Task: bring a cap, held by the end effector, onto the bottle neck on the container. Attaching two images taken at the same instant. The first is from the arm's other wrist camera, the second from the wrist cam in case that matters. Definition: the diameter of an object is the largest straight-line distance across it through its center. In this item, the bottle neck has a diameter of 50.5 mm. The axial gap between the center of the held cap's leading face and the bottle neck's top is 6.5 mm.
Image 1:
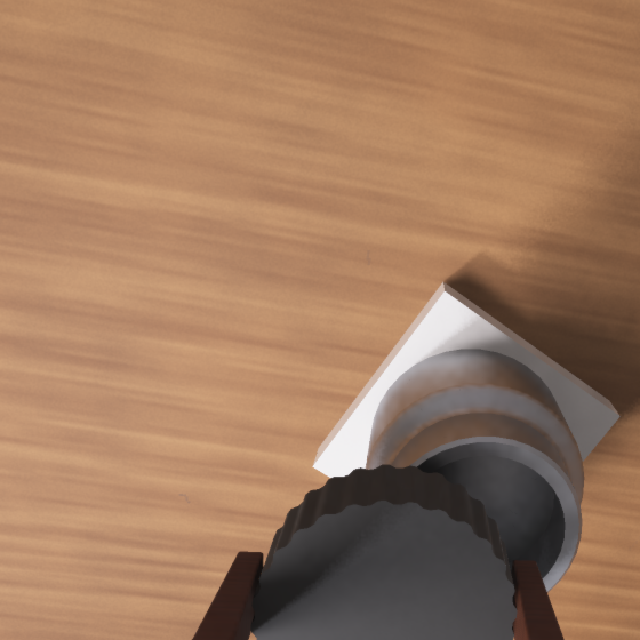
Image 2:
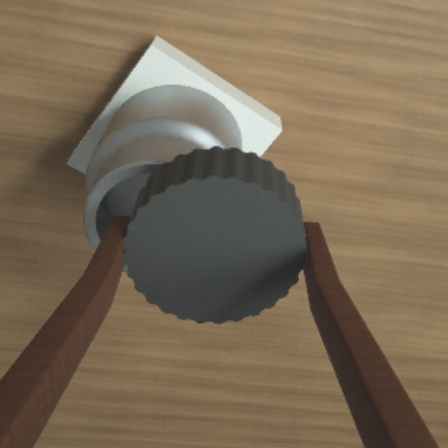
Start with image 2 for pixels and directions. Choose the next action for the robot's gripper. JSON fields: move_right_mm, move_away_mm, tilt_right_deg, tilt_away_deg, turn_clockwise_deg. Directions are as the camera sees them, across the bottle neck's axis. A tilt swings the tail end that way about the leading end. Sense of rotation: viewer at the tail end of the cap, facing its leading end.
{"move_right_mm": -21.2, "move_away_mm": 10.0, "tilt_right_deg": 0, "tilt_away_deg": -1, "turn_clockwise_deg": 0}
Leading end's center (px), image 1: [389, 574]
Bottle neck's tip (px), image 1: [482, 533]
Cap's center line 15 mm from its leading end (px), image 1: [386, 615]
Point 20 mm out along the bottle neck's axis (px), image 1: [489, 582]
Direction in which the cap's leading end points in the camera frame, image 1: [-0.09, -0.24, 0.97]
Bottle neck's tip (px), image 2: [155, 223]
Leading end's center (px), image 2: [218, 219]
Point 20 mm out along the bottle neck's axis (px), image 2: [145, 265]
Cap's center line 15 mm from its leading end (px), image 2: [216, 250]
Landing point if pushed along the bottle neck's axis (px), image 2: [219, 207]
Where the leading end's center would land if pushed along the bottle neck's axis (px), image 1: [390, 558]
